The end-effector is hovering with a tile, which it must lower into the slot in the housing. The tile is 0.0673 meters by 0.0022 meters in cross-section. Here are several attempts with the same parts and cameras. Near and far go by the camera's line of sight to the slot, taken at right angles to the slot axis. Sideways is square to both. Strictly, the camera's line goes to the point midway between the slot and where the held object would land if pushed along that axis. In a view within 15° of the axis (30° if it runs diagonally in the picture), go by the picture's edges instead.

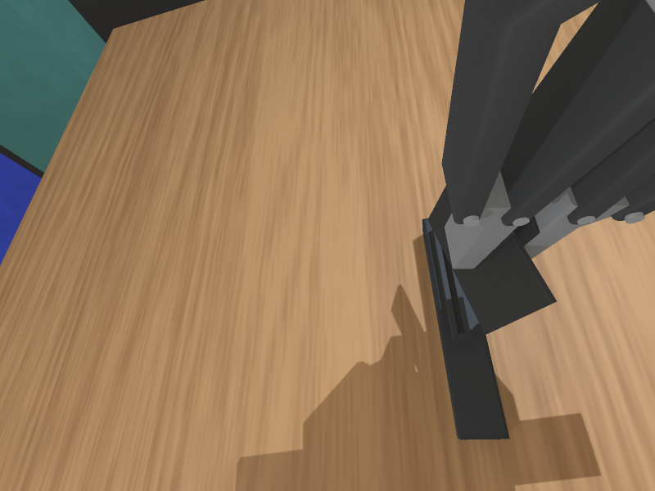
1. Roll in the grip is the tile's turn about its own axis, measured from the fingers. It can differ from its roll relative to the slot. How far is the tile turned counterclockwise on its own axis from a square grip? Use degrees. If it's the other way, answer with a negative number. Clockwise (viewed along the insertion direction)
16
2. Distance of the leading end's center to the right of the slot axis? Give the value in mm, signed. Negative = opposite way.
3
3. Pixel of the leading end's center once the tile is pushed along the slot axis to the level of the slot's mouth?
(453, 287)

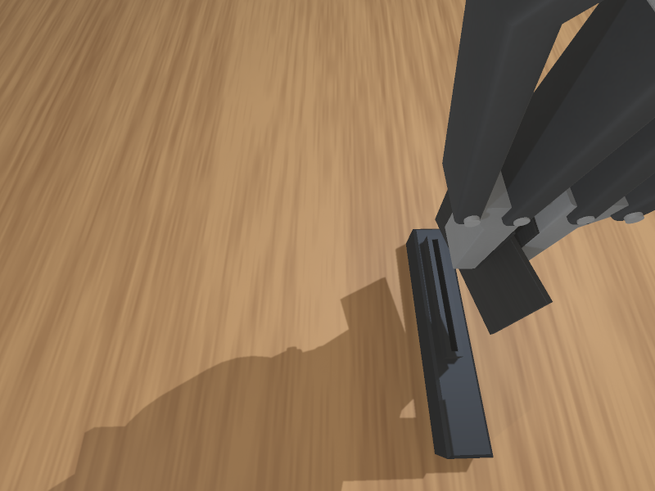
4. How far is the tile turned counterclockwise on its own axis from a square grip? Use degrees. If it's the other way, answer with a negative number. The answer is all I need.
14
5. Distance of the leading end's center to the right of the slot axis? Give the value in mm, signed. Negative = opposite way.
2
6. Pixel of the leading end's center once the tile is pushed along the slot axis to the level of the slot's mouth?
(446, 287)

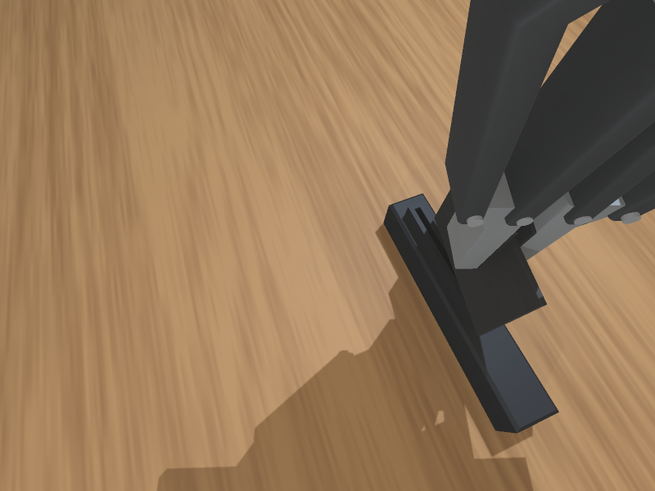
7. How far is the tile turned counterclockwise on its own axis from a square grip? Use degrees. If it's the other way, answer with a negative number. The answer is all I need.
9
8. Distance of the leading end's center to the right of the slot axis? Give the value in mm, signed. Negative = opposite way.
3
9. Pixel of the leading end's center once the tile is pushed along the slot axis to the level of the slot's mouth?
(455, 272)

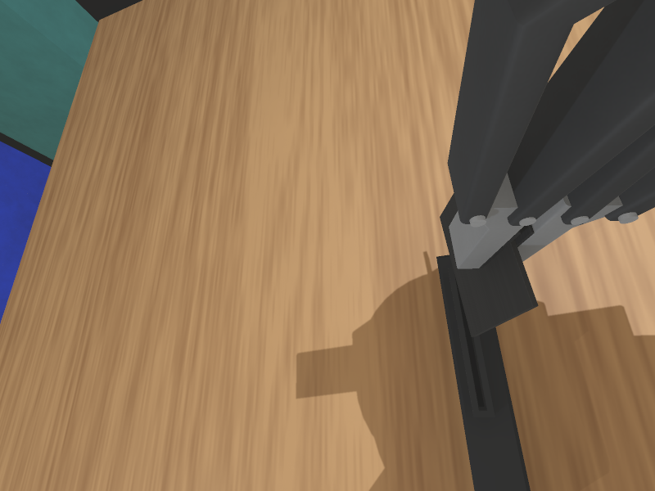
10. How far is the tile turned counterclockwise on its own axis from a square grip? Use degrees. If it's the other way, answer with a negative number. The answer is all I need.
4
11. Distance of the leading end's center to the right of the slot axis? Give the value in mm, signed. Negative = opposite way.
-2
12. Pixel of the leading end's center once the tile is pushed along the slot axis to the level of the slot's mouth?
(456, 275)

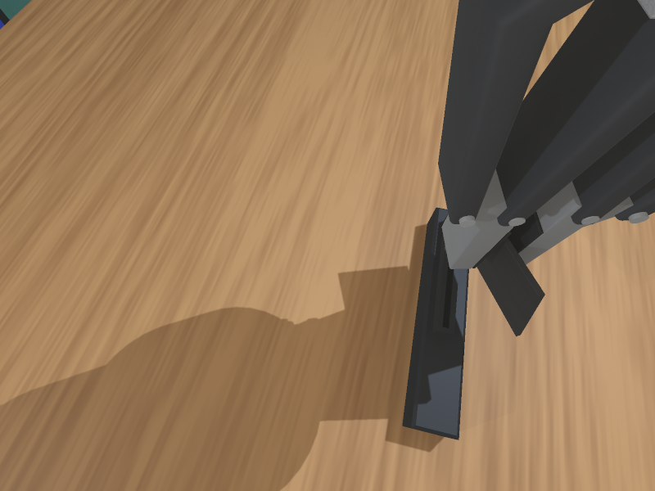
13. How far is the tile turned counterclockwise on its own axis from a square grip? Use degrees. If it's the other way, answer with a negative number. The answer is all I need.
13
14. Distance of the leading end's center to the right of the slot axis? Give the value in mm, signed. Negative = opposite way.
10
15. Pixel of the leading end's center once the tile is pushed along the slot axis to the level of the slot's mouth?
(470, 285)

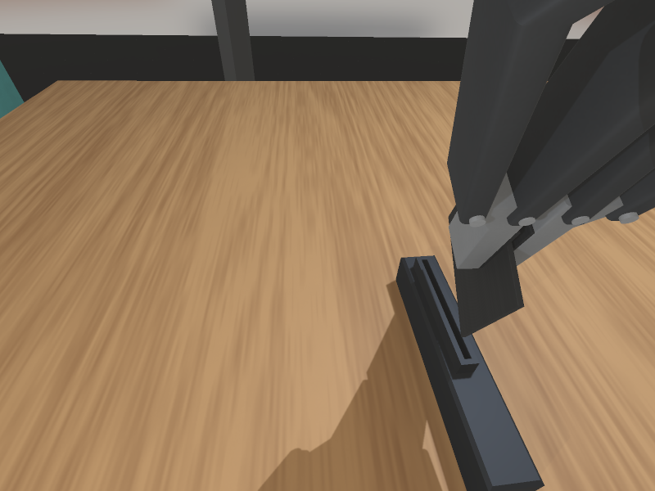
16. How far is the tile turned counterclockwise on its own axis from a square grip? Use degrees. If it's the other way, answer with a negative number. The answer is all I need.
-5
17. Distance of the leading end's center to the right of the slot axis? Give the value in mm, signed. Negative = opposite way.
0
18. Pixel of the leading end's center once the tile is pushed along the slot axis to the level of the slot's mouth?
(445, 298)

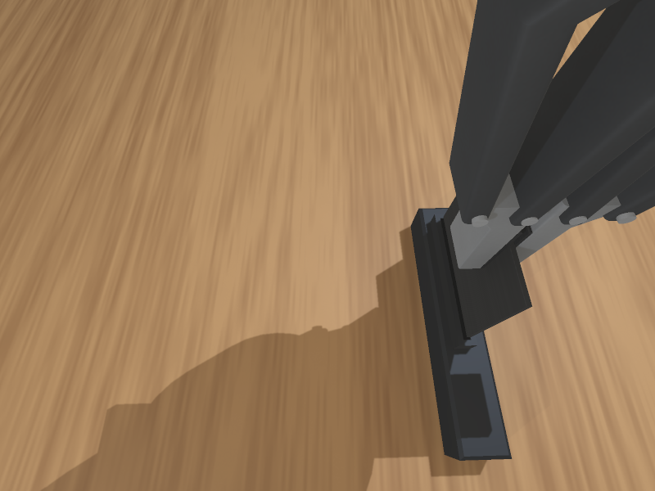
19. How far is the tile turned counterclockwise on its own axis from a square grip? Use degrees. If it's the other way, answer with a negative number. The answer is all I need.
0
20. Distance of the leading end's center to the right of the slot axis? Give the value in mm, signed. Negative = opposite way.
0
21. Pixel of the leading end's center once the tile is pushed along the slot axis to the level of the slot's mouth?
(454, 274)

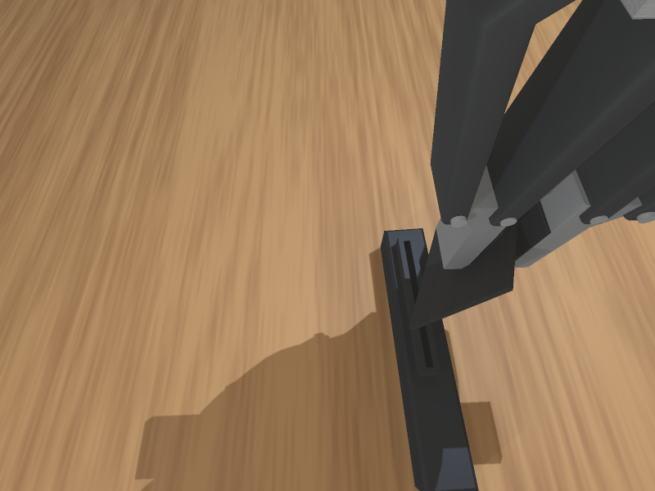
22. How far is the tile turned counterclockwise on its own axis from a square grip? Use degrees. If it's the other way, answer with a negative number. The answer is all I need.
-26
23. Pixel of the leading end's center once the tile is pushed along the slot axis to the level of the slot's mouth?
(421, 279)
